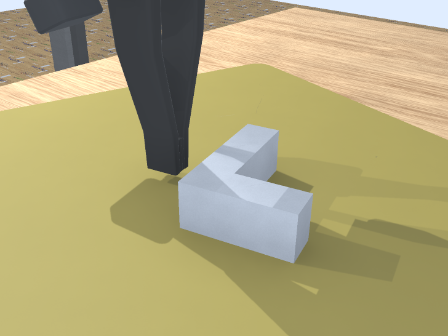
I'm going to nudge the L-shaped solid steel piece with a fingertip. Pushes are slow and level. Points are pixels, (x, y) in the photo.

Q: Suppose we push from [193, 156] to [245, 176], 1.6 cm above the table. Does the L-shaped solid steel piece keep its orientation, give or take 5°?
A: No.
